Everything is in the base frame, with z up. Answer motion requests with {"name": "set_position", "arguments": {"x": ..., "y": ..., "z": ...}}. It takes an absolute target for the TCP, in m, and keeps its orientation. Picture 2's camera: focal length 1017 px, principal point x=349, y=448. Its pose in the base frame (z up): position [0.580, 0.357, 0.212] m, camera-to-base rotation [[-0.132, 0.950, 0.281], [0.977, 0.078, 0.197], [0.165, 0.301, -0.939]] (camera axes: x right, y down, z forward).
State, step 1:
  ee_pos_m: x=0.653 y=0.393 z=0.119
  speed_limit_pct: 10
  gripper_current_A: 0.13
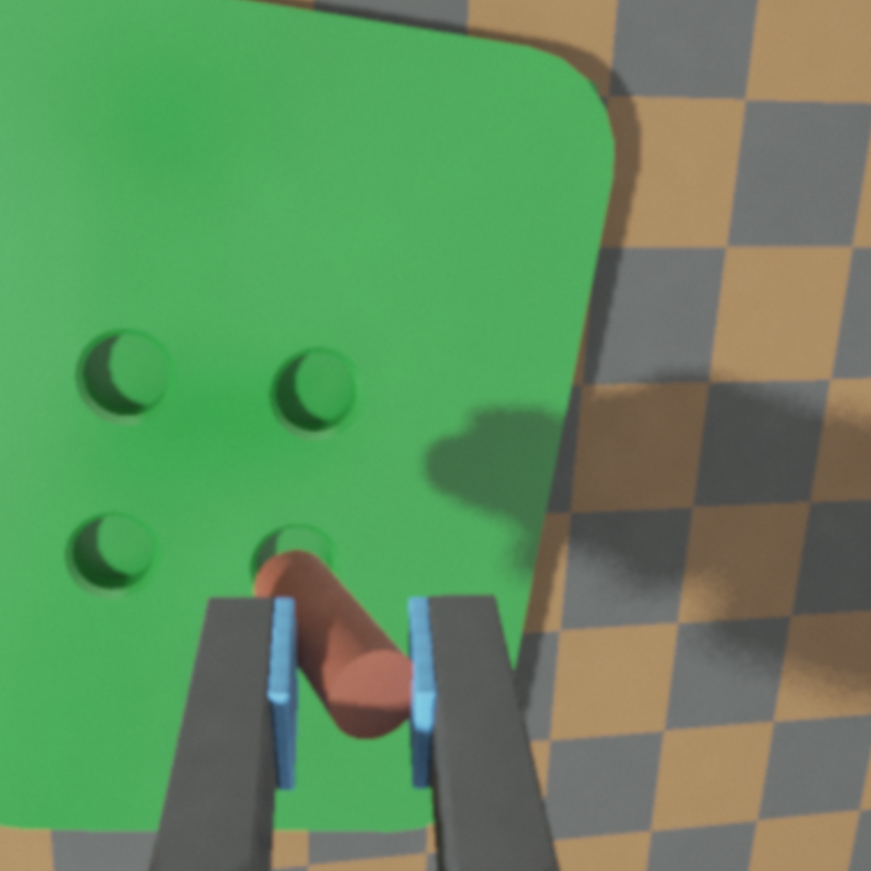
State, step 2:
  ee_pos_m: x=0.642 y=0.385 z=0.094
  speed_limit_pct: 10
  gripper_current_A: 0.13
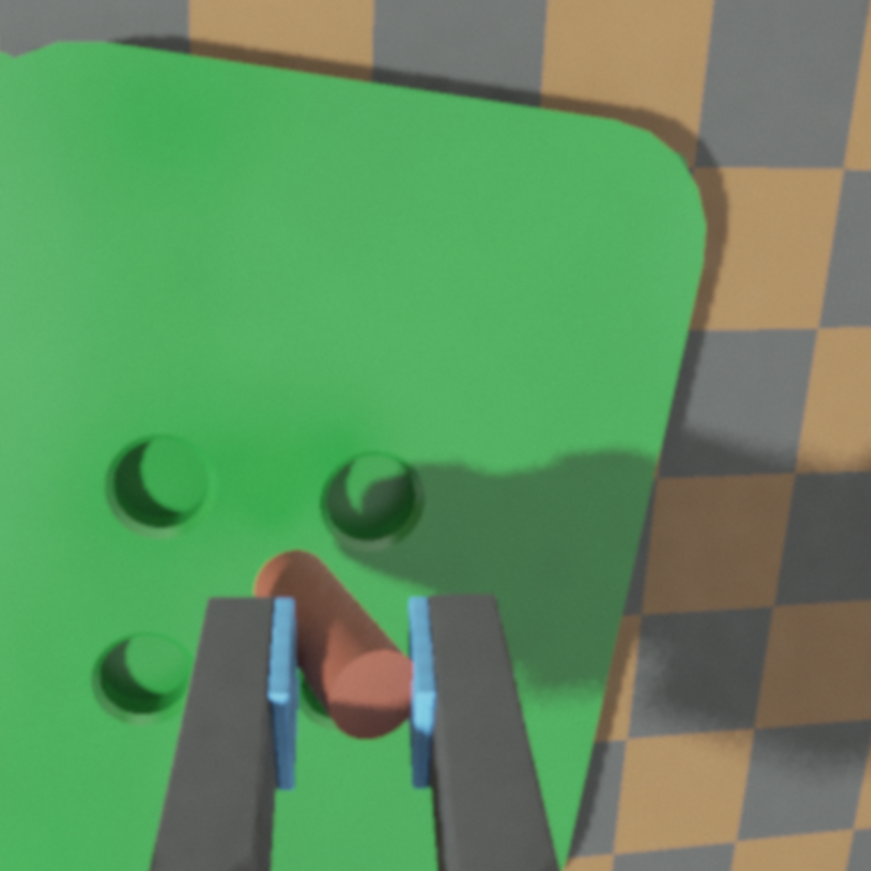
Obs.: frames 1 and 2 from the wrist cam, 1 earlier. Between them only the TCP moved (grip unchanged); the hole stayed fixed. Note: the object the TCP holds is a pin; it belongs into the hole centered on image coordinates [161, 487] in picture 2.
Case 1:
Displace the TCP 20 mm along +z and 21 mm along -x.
{"name": "set_position", "arguments": {"x": 0.621, "y": 0.385, "z": 0.114}}
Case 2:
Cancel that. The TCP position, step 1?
x=0.653 y=0.393 z=0.119
